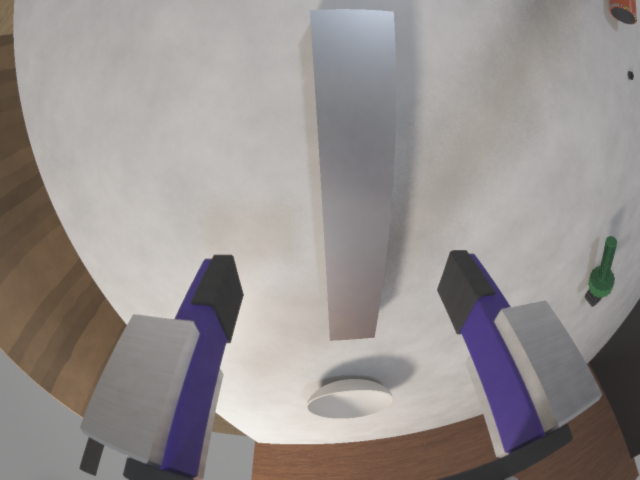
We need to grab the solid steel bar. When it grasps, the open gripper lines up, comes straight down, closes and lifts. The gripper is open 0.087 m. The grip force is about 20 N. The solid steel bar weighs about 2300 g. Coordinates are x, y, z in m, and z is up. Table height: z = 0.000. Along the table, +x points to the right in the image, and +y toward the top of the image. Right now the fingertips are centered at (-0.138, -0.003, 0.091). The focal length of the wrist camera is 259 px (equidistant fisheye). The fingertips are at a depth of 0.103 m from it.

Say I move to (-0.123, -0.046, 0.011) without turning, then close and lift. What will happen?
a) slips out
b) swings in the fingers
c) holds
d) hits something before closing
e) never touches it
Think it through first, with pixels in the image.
Open fingertips: (294, 249) and (407, 247)
Their height above the table: 0.011 m
Way in: clear.
The fingers overlap it by 0.015 m from their tips.
Width at the pads: 0.044 m
Once gripped, the pads press on it head-on.
Weight: about 2300 g
Center of mass: (354, 213), 0.031 m horizontally from the middle of where it's gripped
That's more twist than the pads can resist.
Answer: b

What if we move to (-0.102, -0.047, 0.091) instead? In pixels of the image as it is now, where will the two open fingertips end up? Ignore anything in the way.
(324, 339) and (472, 325)

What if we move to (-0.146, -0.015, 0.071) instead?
(237, 268) and (407, 265)

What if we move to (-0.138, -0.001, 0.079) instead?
(244, 254) and (434, 251)

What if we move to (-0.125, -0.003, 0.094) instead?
(268, 281) and (469, 274)

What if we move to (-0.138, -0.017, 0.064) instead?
(256, 262) and (417, 259)

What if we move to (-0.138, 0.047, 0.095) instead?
(210, 160) and (480, 162)

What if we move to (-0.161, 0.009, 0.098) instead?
(177, 263) and (404, 261)
